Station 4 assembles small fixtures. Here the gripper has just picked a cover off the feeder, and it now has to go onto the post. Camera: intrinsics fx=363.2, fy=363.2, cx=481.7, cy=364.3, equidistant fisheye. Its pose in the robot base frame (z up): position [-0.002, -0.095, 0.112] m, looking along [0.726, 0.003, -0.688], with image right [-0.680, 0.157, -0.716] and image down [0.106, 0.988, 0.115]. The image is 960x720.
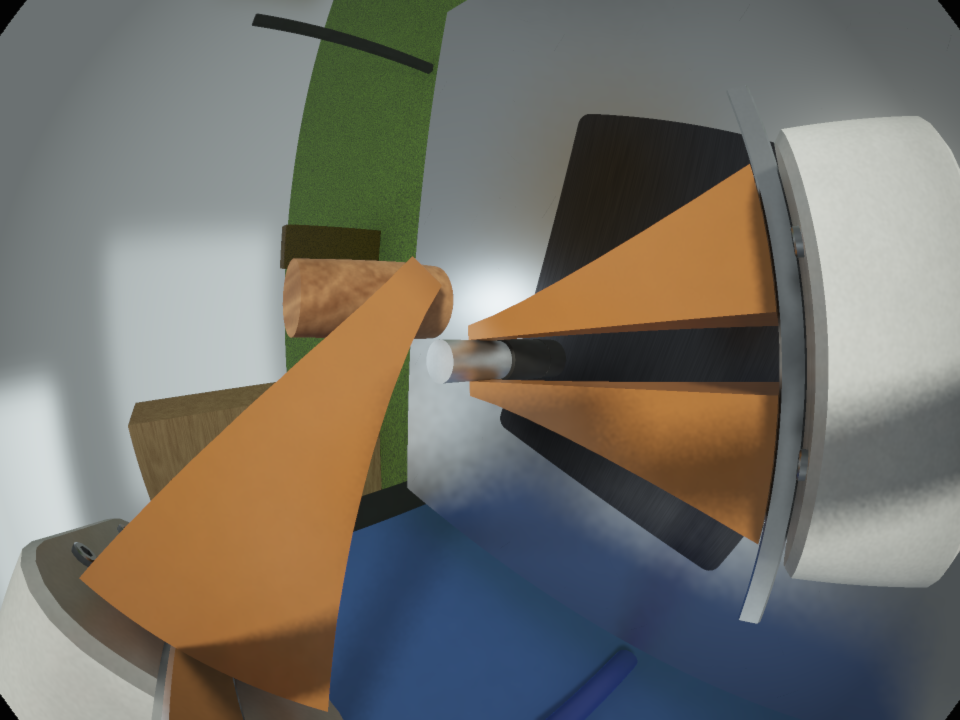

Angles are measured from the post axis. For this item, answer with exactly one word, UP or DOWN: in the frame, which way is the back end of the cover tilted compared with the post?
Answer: DOWN
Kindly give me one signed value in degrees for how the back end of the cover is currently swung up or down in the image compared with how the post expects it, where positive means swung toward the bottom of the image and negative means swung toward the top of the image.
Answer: +2°
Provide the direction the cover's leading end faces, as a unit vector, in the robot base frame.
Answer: [0.00, 0.05, -1.00]
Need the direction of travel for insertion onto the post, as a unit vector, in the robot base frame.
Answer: [0.01, 0.09, -1.00]
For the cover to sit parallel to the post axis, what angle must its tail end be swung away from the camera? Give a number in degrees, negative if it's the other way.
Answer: 0
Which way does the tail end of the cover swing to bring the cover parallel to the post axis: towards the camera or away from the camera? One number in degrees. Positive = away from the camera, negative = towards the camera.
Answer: 0
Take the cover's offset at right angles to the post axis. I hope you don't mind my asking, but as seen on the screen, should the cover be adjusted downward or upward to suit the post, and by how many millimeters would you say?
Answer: Downward, 18 mm
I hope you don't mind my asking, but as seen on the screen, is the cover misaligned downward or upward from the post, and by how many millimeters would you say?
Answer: Upward, 18 mm
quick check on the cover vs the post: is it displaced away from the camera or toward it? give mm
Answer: away from the camera, 5 mm
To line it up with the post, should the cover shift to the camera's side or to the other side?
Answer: the camera's side
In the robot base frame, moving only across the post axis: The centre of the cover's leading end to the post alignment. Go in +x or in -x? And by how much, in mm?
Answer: 1 mm -x
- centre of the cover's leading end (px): [431, 302]
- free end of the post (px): [439, 361]
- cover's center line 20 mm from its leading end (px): [374, 299]
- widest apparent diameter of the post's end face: 44 px
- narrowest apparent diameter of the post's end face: 27 px
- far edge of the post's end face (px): [426, 359]
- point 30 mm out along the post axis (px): [349, 363]
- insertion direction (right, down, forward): [0.72, -0.03, 0.70]
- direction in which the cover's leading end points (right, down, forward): [0.72, -0.06, 0.69]
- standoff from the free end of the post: 1 mm
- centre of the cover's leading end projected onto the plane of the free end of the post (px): [432, 302]
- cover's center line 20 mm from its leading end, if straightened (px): [375, 297]
